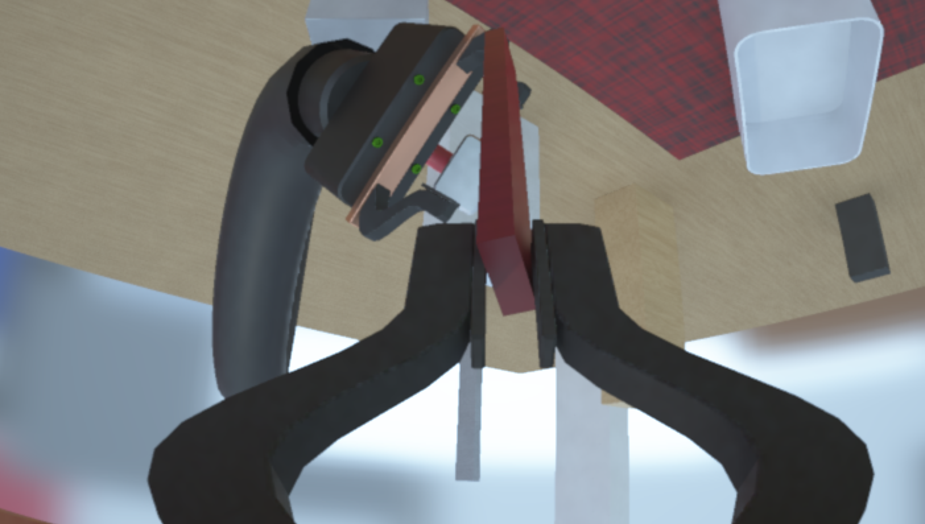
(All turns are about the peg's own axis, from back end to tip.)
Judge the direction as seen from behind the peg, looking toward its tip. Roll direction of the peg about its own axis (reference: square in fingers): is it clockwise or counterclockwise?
counterclockwise
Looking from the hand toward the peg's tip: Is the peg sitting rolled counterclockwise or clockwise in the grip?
counterclockwise
